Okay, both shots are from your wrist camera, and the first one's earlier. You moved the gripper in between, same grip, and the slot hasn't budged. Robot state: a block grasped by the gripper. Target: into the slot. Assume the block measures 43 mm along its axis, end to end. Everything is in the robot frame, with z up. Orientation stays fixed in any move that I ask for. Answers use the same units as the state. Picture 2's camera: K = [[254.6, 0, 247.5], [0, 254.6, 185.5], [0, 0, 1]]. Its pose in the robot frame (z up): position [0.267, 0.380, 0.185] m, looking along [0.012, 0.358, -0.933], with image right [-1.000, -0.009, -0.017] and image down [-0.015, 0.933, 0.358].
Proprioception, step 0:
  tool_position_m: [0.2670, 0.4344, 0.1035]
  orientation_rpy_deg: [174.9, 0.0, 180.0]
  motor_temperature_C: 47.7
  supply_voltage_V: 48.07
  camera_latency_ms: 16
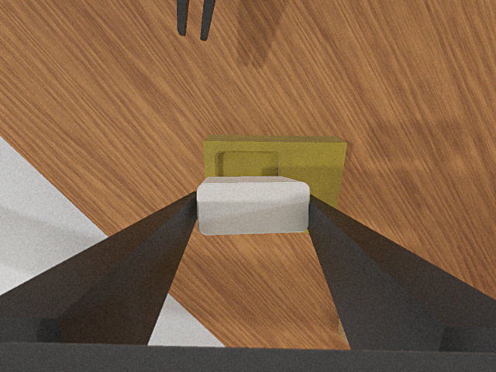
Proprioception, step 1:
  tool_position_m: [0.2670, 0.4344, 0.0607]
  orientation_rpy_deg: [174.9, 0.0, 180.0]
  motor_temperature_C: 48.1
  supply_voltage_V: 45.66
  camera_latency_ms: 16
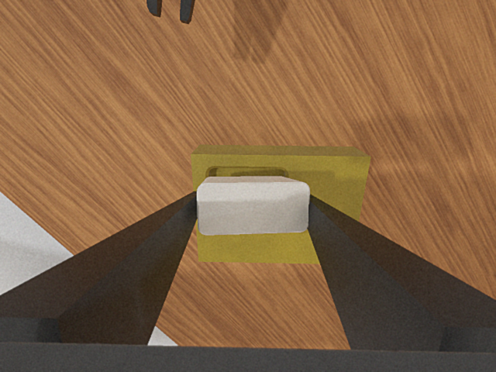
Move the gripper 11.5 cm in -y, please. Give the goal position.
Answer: [0.2670, 0.3194, 0.0607]

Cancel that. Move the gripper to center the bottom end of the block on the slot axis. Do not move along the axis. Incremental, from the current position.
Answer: [-0.0004, 0.0000, 0.0000]
